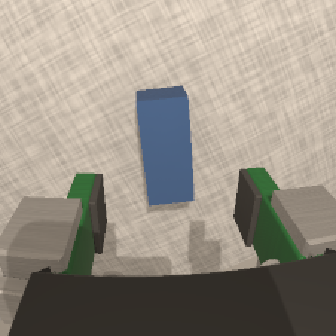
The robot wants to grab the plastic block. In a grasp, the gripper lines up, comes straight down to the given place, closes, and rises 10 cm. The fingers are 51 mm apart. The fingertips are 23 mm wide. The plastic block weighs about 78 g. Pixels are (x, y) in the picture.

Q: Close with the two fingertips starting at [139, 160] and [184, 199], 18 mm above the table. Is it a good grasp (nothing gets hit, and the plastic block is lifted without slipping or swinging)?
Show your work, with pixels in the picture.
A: Way in: a finger hits the plastic block at [143, 163].
Answer: No.
